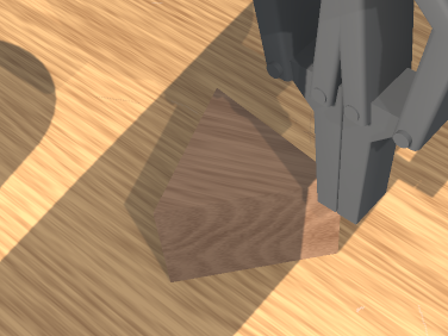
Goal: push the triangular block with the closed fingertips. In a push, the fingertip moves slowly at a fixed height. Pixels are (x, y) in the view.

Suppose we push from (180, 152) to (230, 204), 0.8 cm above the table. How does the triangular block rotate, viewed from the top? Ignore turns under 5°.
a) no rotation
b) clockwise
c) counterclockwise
b
